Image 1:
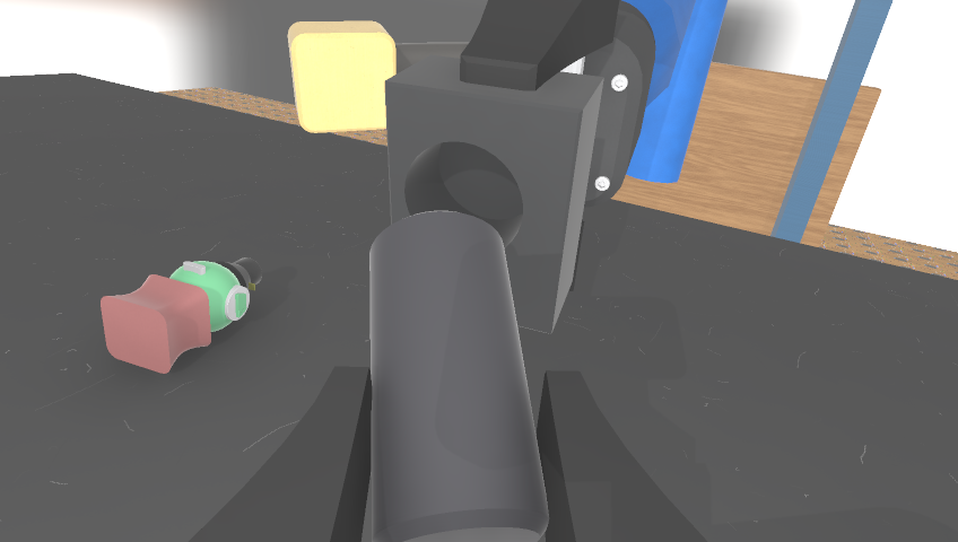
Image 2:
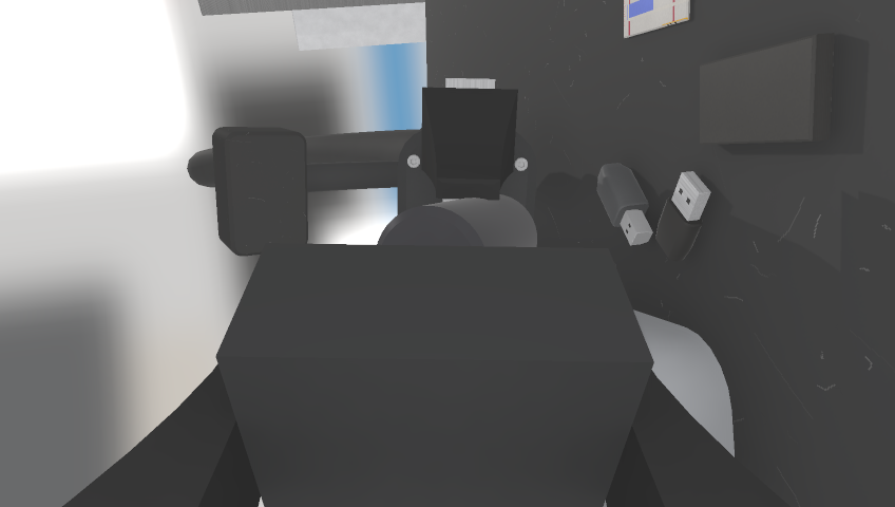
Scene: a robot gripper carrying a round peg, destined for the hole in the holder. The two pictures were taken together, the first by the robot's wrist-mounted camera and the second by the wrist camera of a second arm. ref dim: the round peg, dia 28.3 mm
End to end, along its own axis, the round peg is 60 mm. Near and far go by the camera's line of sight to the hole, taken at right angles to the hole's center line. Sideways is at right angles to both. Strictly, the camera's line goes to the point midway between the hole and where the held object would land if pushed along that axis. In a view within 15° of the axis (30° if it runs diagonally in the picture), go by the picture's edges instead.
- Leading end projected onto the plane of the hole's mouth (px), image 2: x=423, y=332
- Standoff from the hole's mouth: 20.5 mm
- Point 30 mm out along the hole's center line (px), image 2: x=422, y=238
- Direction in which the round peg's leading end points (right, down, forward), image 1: [-0.11, -0.82, 0.57]
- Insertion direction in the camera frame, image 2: [0.00, 0.60, -0.80]
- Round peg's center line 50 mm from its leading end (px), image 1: x=457, y=485
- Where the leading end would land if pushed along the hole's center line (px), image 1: x=469, y=208
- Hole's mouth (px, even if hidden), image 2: x=417, y=325
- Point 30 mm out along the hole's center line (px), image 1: x=409, y=264
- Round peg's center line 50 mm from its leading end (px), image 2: x=487, y=241

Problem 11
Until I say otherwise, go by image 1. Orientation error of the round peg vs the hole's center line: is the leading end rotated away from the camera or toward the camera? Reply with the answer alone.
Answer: Toward

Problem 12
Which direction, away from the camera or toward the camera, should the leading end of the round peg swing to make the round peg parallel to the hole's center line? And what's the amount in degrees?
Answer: Away, 5°
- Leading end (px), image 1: x=436, y=248
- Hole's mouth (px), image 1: x=462, y=202

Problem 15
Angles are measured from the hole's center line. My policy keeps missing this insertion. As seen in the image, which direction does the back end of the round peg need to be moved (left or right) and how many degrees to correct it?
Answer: Left, 33 degrees

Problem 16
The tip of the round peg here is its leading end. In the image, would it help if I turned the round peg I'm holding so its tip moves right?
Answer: Yes
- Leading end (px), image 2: x=426, y=269

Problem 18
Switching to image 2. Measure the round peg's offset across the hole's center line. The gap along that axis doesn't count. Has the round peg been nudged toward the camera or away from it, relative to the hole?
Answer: Away from it
